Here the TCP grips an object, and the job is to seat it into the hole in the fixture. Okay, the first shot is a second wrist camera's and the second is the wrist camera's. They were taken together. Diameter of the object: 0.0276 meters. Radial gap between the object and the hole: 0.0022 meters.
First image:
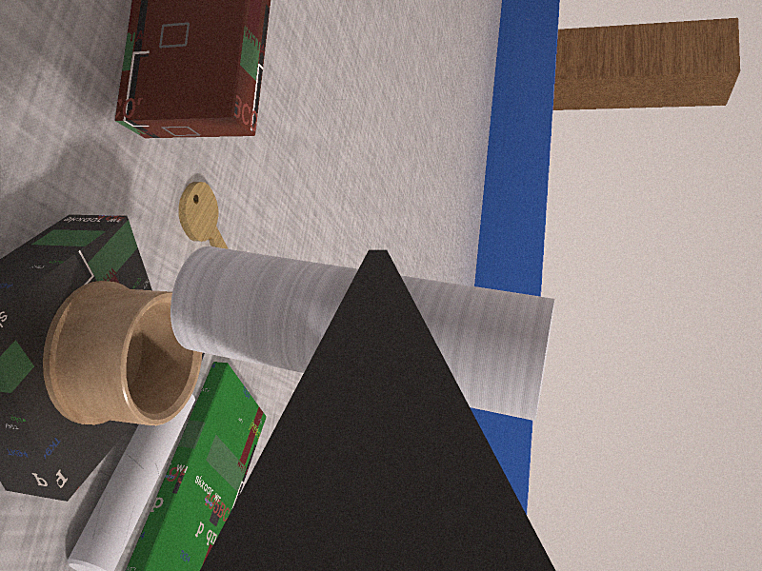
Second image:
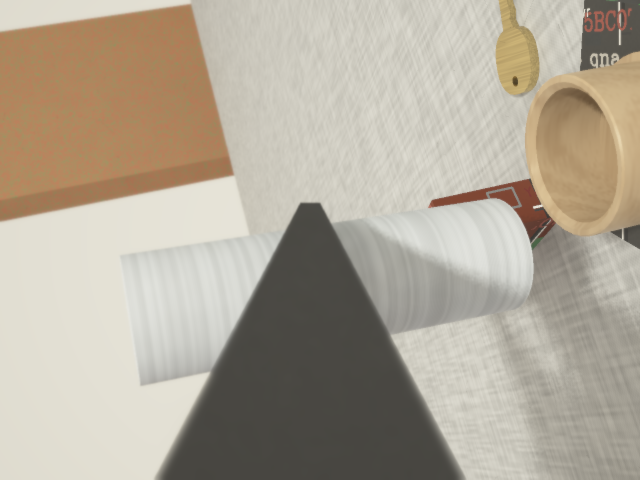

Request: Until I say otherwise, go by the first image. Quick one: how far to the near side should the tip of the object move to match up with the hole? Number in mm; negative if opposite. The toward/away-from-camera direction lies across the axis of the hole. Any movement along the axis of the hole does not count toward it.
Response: -13.0
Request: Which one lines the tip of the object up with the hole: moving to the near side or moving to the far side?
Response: far side
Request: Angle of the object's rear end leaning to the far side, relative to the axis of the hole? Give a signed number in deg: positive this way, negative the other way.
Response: +1
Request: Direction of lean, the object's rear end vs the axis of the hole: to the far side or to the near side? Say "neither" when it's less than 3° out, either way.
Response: neither
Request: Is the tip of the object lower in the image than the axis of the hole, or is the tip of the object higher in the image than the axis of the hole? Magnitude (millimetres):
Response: higher, 17.1 mm
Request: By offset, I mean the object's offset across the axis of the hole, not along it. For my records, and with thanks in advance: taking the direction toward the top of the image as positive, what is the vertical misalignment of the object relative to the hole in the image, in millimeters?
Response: +17.1 mm
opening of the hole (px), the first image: (166, 358)
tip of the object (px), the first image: (202, 298)
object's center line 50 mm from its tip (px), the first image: (383, 330)
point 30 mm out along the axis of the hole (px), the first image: (260, 366)
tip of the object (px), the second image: (499, 254)
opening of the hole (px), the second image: (568, 157)
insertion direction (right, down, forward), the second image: [0.96, -0.21, 0.20]
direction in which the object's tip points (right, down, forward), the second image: [0.95, -0.15, 0.28]
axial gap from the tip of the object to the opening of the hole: 17.7 mm
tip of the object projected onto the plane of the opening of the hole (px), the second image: (563, 239)
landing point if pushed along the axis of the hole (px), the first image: (144, 294)
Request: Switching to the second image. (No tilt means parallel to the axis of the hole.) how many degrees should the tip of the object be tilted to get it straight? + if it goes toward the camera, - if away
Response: +5°
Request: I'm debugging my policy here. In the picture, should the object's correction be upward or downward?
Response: Upward
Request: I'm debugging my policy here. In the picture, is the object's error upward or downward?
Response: Downward
